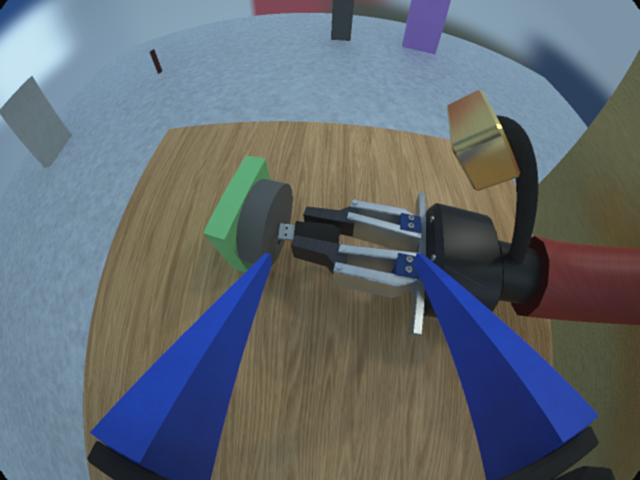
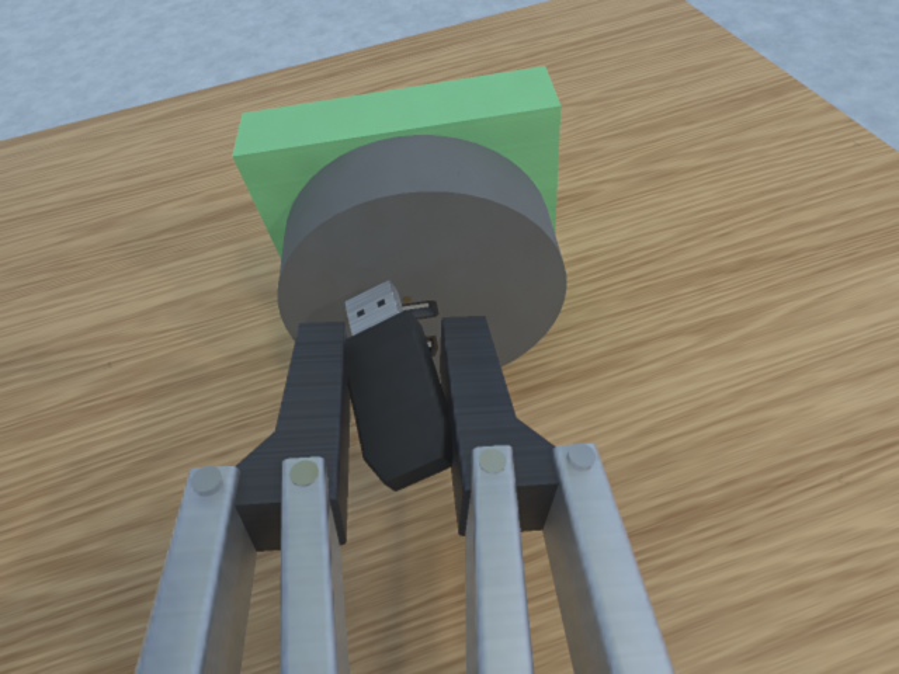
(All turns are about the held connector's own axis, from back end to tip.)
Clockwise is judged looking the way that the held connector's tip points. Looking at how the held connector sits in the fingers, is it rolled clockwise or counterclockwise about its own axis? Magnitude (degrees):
counterclockwise, 24.4°
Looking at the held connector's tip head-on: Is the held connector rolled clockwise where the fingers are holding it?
yes
